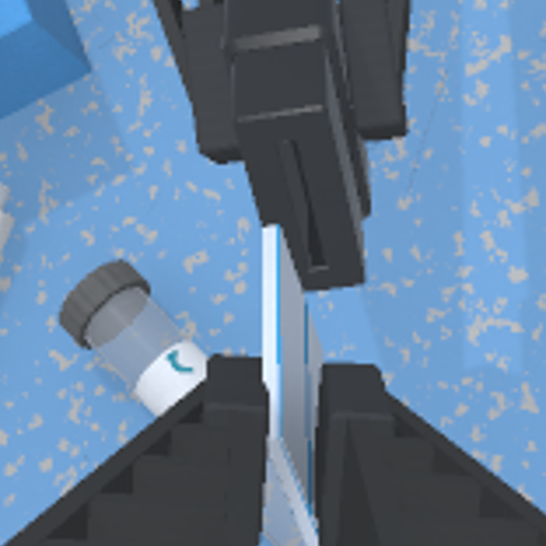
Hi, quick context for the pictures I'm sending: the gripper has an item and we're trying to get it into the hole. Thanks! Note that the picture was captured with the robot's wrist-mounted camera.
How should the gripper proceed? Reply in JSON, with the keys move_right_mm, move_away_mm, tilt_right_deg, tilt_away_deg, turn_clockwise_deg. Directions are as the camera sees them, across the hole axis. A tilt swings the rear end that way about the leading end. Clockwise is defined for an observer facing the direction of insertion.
{"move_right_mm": 1.3, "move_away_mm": 6.8, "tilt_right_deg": 0, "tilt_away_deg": 0, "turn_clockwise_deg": 3}
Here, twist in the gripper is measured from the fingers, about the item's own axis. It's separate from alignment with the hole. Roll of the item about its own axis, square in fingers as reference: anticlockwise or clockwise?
anticlockwise
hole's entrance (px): [302, 207]
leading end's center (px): [294, 291]
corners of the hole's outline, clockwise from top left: [276, 143], [295, 141], [326, 267], [309, 269]
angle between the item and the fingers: 34.7°
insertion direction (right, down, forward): [0.01, -0.72, 0.69]
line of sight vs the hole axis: 44.0°
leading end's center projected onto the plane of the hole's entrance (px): [291, 171]
